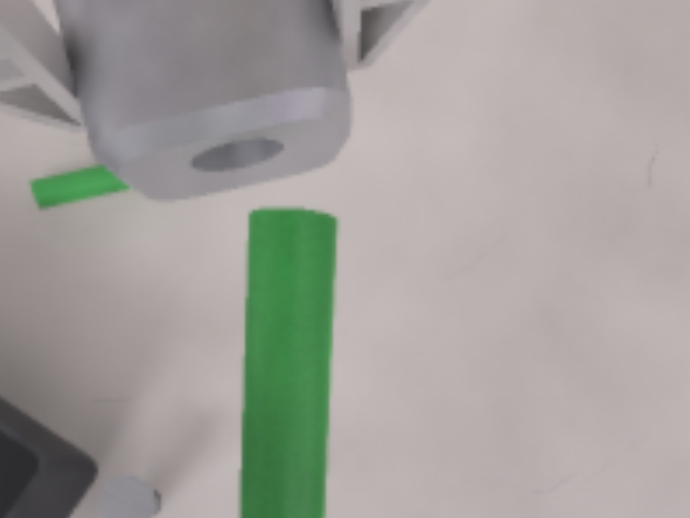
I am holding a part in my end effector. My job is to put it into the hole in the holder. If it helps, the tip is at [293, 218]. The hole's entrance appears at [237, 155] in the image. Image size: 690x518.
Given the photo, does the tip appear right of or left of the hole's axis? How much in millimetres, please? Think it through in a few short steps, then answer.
Tip at [293, 218], hole at [237, 155]
Gap along the axis ≈ 8.2 mm
Pushed straight in, it lands at [278, 149]
Its miss has a component of 41.6 px right
Scale that way ≈ 8.24 px/mm
Offset = 41.6 / 8.24 = 5.0 mm
=> Right, 5.0 mm
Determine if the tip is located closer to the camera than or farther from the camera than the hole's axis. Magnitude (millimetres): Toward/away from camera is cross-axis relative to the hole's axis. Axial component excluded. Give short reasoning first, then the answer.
Tip at [293, 218], hole at [237, 155]
Gap along the axis ≈ 8.2 mm
Pushed straight in, it lands at [278, 149]
Its miss has a component of 2.7 px farther from the camera
Scale that way ≈ 2.35 px/mm
Offset = 2.7 / 2.35 = 1.1 mm
=> Farther, 1.1 mm
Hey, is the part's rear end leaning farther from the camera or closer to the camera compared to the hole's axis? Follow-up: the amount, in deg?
Closer, 1°
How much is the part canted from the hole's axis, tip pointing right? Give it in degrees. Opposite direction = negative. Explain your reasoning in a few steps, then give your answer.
Tip at [293, 218]
30 mm back along its center line: [284, 458]
If it were straight, that would be at [345, 453]
The difference has a component of 60.3 px left
At about 7.76 px/mm, that's 60.3 / 7.76 = 7.8 mm
Its rear end leans asin(7.8 / 30) = 15° that way, so its tip points right
=> 15
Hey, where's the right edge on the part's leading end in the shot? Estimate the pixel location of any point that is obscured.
[337, 220]
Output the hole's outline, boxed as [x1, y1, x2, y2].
[190, 138, 283, 171]
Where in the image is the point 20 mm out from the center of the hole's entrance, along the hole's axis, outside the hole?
[274, 320]
